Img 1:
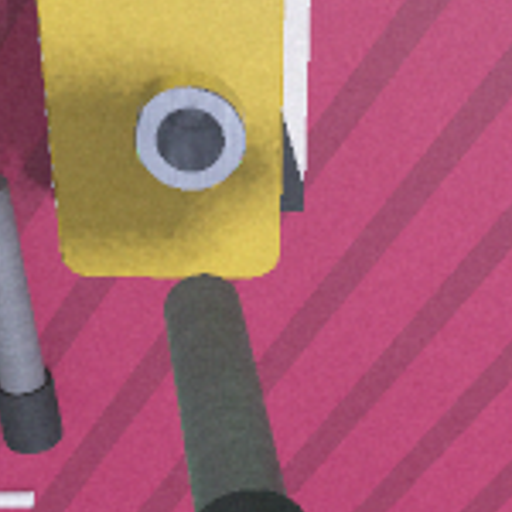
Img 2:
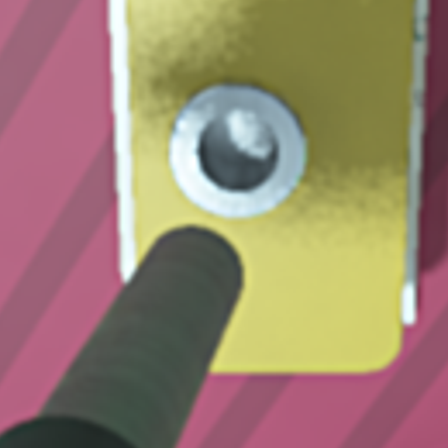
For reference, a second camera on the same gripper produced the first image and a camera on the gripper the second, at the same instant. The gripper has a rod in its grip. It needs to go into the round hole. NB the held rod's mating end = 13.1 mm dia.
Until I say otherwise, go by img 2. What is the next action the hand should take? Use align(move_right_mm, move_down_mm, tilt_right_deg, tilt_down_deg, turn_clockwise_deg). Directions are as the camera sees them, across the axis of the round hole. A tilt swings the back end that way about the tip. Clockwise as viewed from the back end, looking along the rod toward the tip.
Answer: align(4.2, 0.1, 7, -1, 0)
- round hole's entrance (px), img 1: (190, 140)
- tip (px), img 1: (202, 307)
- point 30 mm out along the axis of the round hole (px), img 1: (184, 209)
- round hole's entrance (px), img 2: (237, 152)
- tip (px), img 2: (193, 274)
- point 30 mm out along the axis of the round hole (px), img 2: (233, 200)
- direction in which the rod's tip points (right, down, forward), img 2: [0.12, -0.40, 0.91]
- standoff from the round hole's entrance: 65 mm
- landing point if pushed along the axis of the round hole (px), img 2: (212, 152)
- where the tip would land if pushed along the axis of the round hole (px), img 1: (210, 140)
